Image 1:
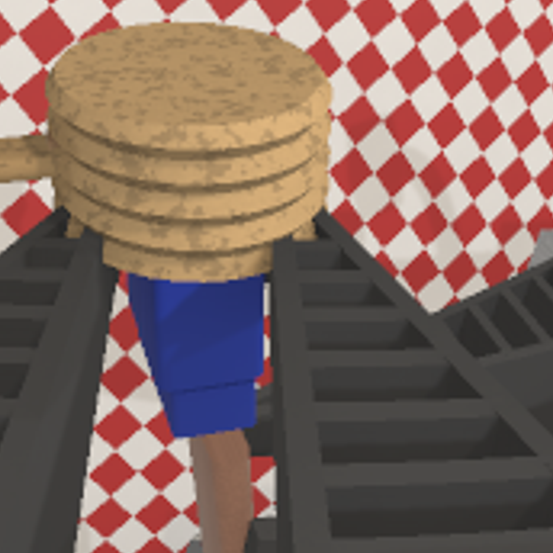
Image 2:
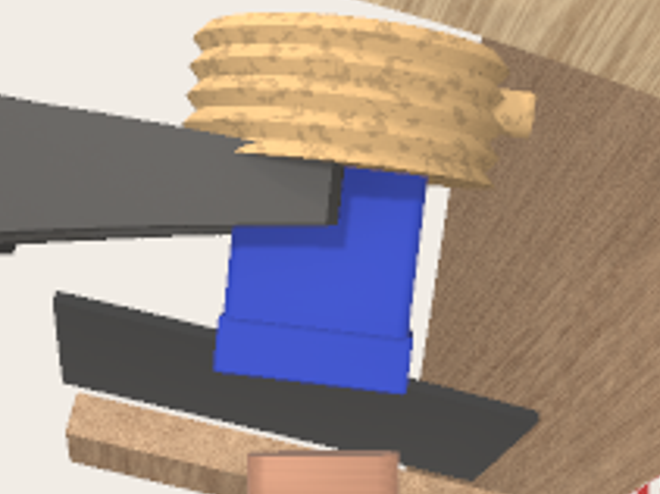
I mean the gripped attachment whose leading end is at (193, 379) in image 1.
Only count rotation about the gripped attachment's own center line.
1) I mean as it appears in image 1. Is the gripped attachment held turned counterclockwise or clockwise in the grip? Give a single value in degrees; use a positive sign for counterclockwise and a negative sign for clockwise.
+15
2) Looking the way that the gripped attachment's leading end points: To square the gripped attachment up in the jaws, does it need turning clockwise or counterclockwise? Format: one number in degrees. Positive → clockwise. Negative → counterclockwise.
+15
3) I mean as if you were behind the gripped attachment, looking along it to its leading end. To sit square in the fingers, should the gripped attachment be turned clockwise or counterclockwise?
clockwise
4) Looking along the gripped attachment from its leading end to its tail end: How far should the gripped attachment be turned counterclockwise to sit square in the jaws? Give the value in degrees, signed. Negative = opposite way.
+15
